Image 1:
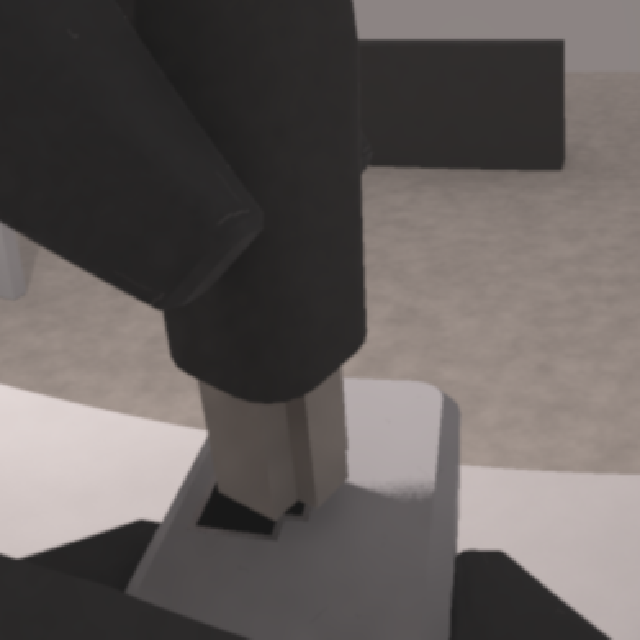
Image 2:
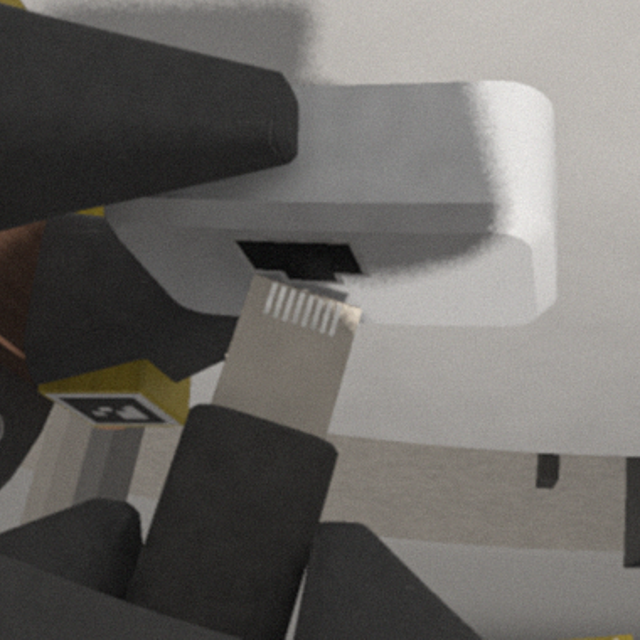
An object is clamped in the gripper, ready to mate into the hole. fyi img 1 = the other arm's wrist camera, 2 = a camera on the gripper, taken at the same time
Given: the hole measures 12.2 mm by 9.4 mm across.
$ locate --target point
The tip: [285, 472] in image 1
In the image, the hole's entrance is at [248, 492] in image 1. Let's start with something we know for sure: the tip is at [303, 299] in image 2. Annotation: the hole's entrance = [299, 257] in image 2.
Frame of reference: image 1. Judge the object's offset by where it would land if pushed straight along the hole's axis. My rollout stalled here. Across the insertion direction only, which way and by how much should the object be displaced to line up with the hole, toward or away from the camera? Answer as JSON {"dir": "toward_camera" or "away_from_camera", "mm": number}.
{"dir": "away_from_camera", "mm": 1.2}

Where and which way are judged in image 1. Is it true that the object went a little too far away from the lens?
No

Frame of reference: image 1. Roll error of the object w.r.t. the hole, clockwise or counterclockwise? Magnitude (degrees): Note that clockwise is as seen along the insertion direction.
clockwise, 26°

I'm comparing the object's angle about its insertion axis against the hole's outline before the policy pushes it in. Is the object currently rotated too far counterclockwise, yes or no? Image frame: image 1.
No.

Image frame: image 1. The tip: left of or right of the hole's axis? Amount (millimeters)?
right, 3.7 mm

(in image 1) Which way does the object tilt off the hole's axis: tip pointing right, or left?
right

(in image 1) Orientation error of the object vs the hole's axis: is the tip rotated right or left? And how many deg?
right, 2°

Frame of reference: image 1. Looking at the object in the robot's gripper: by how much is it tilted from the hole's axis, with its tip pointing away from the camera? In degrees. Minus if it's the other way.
7
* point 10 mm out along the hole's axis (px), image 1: [238, 408]
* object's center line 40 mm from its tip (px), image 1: [245, 62]
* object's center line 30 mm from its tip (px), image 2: [219, 570]
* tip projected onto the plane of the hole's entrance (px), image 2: [308, 273]
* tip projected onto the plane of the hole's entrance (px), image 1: [288, 497]
